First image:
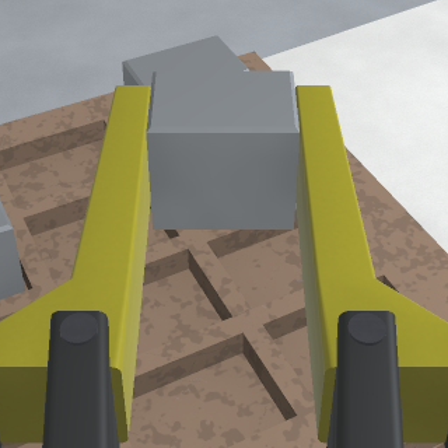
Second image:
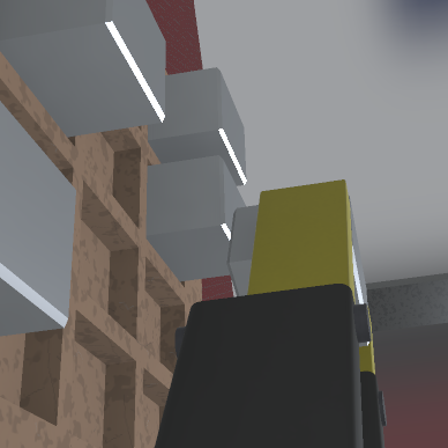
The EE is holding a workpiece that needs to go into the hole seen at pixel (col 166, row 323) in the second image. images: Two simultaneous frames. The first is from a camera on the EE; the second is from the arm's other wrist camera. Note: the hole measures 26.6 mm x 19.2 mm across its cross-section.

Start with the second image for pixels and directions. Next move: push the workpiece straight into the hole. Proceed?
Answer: No. Turn the workpiece 27° counterclockwise, as seen from its tail end. Move the workpiece 5.7 mm down in the image and 13.2 mm farther from the camera. Then guide it straight in.
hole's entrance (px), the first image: [288, 251]
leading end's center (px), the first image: [223, 198]
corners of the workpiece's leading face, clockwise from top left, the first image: [161, 170], [284, 170], [289, 229], [157, 229]
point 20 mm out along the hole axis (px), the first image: [292, 175]
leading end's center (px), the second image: [244, 284]
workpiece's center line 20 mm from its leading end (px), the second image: [347, 270]
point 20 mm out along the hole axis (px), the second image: [259, 311]
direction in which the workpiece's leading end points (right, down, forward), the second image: [-0.99, 0.14, 0.10]
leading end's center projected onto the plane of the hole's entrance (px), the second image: [142, 298]
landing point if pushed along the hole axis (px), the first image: [223, 275]

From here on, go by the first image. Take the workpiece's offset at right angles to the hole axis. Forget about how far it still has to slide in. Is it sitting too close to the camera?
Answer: Yes

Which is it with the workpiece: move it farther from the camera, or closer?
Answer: Move it farther from the camera, 7.1 mm.
